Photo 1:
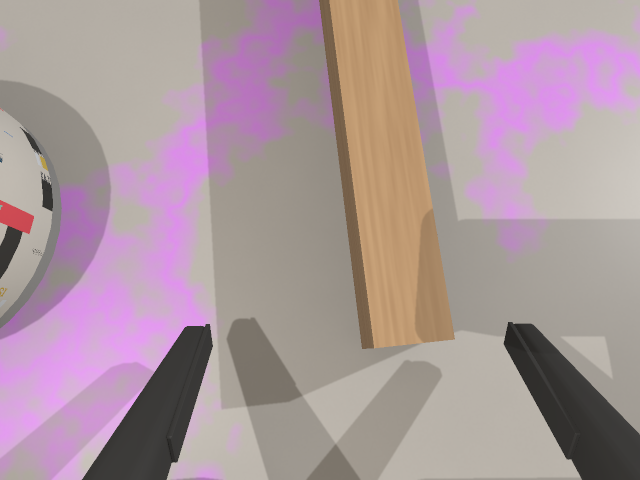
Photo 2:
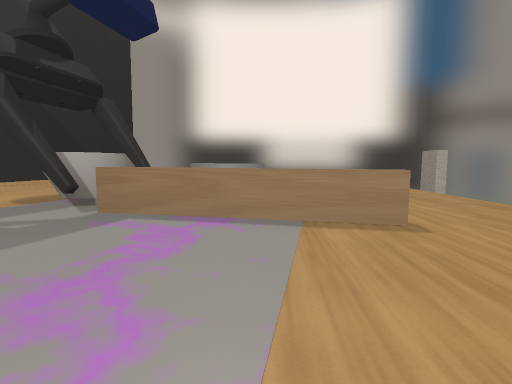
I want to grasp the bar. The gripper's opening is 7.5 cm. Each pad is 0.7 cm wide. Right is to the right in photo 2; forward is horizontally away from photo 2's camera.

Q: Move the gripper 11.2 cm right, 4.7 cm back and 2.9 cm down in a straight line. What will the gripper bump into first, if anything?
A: The table
